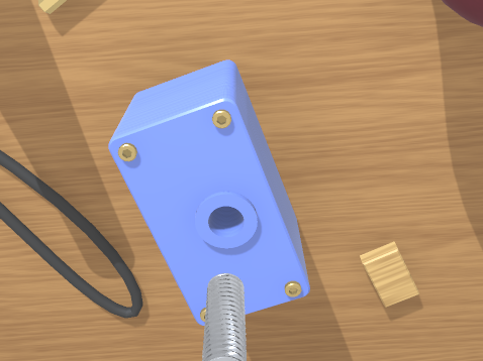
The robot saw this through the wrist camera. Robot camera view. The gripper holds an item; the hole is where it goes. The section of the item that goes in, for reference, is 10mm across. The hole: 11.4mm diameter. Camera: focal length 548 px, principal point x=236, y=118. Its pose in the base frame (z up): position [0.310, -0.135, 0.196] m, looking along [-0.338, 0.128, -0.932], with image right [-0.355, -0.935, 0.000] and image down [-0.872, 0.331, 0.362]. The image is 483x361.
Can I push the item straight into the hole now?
Yes. It's lined up and straight, so push it straight in.

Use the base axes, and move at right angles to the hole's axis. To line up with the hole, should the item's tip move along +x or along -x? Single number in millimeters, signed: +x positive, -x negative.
0.3

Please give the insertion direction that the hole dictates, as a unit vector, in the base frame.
[0.00, 0.00, -1.00]

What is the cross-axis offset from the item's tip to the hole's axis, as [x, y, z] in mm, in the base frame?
[0.3, 0.3, 0.0]

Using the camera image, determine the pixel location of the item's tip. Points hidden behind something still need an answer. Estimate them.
x=225, y=287

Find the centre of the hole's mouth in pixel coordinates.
x=226, y=221

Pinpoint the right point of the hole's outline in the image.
x=244, y=222

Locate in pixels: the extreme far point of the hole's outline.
x=225, y=237

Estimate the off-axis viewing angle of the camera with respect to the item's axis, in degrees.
39

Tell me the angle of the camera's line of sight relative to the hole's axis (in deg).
32

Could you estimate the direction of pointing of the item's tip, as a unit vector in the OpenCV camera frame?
[-0.01, -0.37, 0.93]

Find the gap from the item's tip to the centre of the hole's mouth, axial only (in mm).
32.0

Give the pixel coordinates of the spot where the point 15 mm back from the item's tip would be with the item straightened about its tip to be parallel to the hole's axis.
x=224, y=328

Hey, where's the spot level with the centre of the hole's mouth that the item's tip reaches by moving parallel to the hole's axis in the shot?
x=227, y=222
